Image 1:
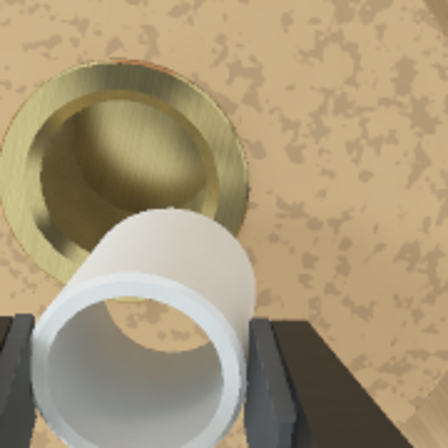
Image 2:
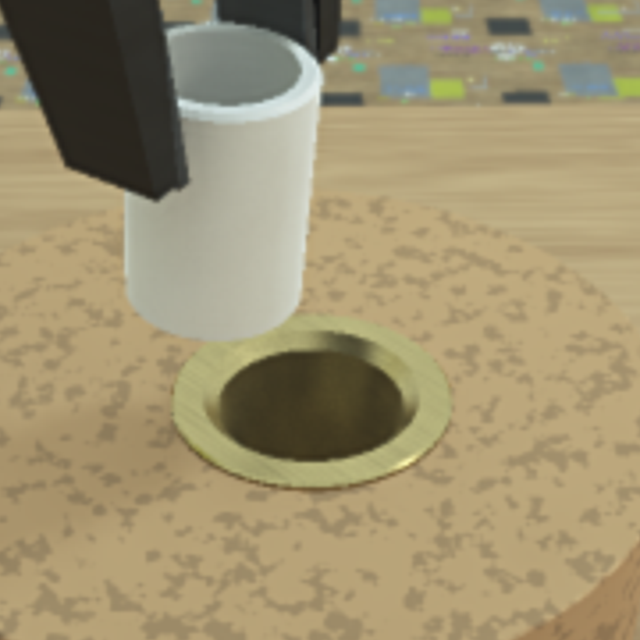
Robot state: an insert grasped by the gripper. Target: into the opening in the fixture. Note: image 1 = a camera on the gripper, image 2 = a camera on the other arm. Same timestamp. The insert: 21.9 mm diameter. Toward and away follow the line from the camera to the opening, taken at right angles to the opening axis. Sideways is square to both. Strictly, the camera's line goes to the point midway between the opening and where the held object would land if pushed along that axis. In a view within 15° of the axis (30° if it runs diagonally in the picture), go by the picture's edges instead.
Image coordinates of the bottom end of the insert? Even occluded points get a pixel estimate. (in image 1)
(170, 289)
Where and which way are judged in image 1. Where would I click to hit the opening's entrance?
(119, 186)
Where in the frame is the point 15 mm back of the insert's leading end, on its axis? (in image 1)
(154, 329)
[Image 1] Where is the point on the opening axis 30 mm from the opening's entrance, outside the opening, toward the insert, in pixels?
(74, 257)
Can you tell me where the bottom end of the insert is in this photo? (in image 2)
(213, 286)
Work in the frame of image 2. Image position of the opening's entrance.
(310, 392)
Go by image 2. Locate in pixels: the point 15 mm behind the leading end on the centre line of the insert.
(217, 182)
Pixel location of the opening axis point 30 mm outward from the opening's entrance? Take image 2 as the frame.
(312, 194)
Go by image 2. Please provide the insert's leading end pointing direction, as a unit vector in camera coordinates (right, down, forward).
[-0.04, 0.72, 0.69]
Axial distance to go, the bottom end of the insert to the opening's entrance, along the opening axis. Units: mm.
19.2 mm
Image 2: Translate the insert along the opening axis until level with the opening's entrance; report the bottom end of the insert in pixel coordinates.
(219, 408)
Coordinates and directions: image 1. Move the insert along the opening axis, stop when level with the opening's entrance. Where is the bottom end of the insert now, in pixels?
(185, 240)
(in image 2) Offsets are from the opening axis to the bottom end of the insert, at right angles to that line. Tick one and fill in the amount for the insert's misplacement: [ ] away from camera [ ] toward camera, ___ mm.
Toward camera, 3.1 mm
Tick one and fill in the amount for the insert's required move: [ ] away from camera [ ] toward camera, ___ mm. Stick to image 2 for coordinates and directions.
Away from camera, 3.1 mm
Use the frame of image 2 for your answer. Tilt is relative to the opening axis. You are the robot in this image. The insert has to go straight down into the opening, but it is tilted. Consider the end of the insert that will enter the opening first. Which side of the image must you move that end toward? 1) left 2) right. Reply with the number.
2
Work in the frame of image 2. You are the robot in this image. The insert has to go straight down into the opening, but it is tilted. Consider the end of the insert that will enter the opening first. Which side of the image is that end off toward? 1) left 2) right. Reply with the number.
1
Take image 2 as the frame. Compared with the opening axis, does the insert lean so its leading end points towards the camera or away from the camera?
Away
